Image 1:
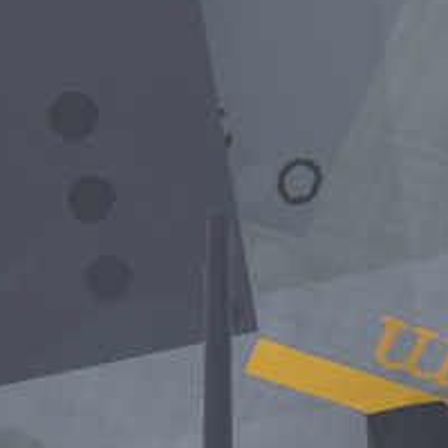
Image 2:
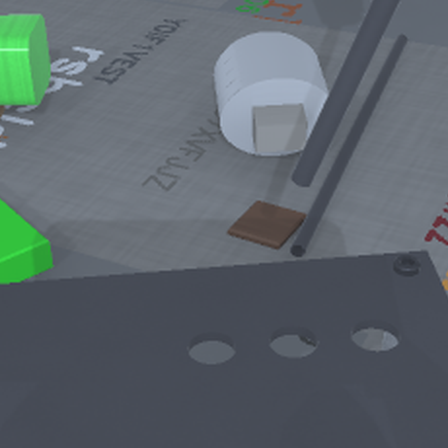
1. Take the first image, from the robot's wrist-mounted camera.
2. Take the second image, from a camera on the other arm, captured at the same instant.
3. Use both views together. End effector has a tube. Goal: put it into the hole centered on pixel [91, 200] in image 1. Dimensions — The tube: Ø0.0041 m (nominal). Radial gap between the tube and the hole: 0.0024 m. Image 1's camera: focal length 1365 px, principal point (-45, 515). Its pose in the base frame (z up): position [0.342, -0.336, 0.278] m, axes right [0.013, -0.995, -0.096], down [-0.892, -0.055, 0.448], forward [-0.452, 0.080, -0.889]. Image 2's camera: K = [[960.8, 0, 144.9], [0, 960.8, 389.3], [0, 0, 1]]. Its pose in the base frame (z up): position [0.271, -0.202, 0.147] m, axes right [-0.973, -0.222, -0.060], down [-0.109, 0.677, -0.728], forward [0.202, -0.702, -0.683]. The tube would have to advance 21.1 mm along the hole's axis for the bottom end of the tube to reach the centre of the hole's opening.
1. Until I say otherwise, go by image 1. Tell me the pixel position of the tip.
(218, 224)
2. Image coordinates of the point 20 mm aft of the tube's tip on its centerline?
(218, 298)
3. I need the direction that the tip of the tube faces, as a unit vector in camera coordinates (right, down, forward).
[0.14, -0.71, 0.69]
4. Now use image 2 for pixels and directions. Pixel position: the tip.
(301, 180)
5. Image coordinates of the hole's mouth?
(293, 341)
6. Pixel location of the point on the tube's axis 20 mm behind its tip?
(345, 86)
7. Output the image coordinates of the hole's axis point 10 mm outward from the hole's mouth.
(296, 298)
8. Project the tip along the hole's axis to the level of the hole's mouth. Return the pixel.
(295, 273)
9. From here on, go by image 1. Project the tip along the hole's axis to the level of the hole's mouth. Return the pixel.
(209, 194)
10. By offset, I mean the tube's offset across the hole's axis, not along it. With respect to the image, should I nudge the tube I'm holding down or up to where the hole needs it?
down
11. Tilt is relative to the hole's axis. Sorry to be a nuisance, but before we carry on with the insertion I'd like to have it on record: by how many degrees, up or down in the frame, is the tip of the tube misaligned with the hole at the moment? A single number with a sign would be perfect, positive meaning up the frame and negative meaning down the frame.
+19°
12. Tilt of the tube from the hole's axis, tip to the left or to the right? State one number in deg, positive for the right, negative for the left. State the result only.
3
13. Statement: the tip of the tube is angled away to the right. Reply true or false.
true
